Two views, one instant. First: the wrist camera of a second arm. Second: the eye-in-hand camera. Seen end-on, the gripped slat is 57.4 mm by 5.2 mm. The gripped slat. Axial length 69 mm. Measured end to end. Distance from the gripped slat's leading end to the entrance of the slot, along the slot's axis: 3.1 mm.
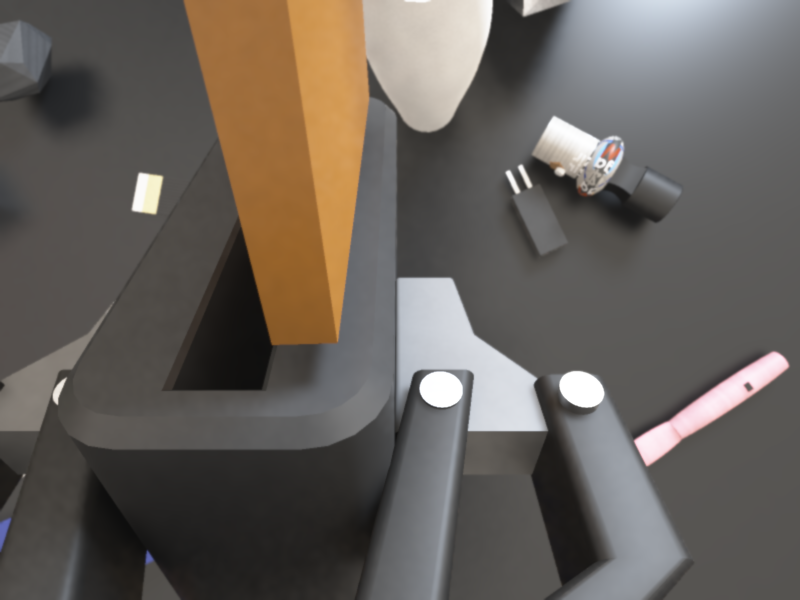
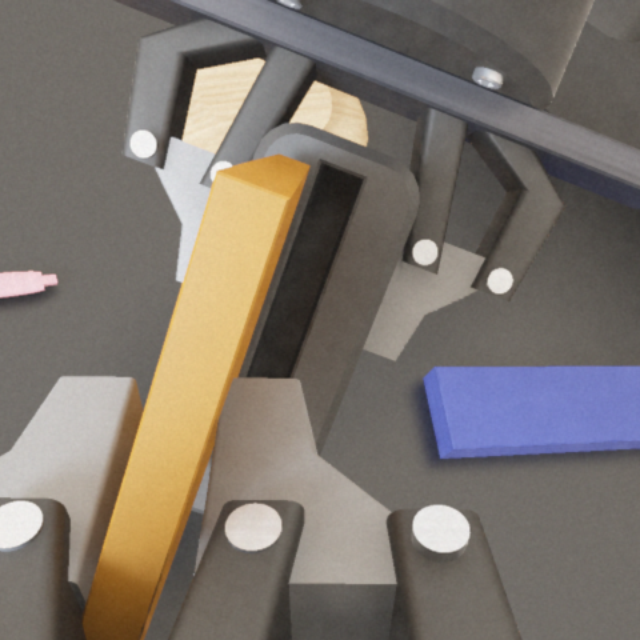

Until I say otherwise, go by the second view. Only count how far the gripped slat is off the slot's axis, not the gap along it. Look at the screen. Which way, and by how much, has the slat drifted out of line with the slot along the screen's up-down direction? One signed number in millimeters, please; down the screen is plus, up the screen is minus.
-2.8 mm

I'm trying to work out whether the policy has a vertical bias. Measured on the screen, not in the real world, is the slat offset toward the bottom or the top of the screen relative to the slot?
Top
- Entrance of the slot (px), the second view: (282, 337)
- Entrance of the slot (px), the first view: (278, 202)
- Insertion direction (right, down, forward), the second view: [0.03, -0.31, 0.95]
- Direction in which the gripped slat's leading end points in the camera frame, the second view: [0.01, -0.34, 0.94]
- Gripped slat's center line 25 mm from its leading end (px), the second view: (218, 368)

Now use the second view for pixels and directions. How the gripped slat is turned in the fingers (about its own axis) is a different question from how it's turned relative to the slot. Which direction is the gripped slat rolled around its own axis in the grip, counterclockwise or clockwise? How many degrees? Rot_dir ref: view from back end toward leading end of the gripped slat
19.8 degrees clockwise
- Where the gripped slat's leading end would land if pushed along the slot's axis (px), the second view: (241, 321)
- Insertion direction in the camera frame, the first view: [0.00, 0.76, 0.65]
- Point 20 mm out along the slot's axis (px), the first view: (248, 29)
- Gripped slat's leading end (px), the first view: (337, 180)
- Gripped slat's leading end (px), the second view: (239, 324)
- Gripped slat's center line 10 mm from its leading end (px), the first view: (327, 97)
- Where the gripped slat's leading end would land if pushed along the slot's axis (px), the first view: (339, 203)

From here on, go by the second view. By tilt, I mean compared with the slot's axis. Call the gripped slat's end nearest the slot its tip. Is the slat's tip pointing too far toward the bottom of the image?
No

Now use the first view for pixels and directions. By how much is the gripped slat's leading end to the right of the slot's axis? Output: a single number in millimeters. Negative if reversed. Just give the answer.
7.5
